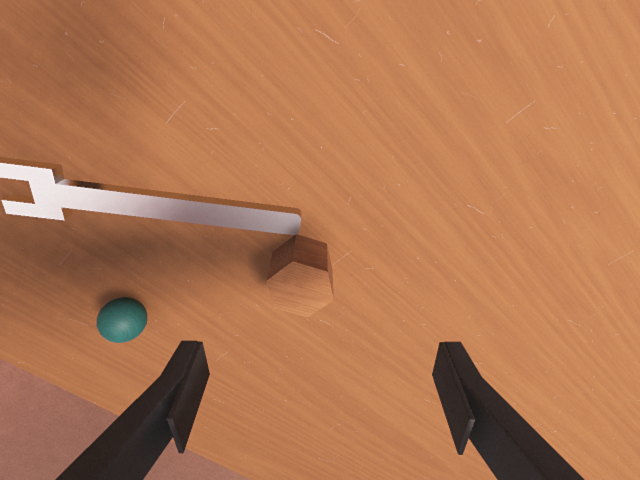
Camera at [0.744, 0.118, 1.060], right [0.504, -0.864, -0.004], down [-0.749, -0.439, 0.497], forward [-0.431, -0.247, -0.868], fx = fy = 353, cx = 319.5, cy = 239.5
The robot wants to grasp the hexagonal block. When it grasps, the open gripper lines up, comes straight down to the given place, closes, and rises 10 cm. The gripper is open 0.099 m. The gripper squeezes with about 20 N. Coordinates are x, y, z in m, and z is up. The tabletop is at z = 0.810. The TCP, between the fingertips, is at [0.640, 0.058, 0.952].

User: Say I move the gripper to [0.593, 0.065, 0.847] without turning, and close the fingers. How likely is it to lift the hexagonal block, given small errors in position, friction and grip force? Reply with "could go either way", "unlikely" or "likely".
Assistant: likely

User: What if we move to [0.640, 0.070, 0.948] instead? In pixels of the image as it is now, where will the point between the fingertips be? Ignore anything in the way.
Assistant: [296, 340]

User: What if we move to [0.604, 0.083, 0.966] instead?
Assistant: [226, 413]
